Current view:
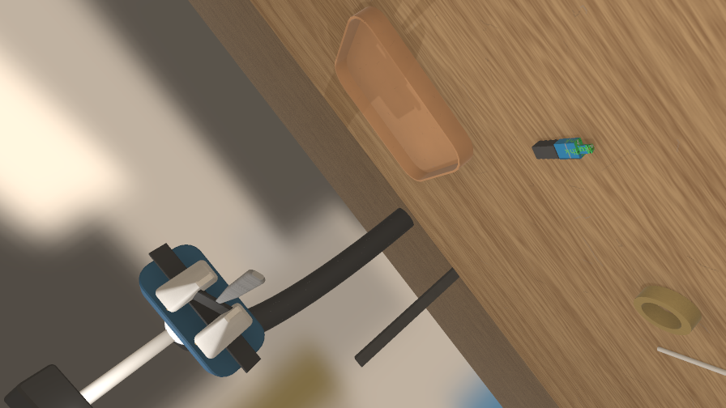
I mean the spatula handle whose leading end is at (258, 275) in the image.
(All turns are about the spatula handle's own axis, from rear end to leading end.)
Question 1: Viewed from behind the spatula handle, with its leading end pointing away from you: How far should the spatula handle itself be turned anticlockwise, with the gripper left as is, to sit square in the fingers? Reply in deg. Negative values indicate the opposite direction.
20

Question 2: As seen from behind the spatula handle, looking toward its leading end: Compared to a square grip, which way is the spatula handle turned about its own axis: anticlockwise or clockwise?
Clockwise

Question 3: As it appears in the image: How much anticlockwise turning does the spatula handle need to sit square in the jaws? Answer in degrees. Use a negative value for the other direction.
-20
